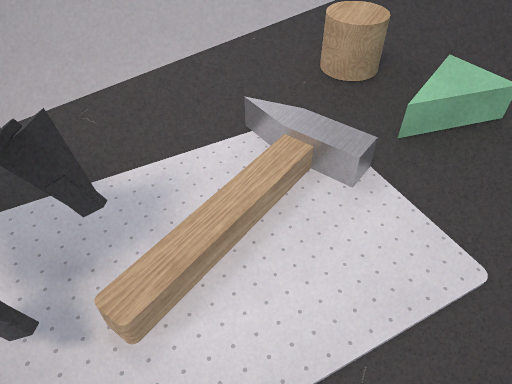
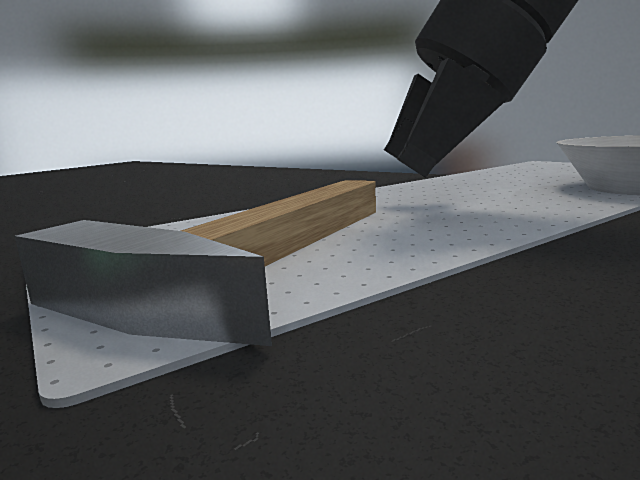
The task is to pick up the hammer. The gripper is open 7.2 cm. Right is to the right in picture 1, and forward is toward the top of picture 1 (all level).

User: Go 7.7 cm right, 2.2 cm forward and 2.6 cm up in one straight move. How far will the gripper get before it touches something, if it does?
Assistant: All the way
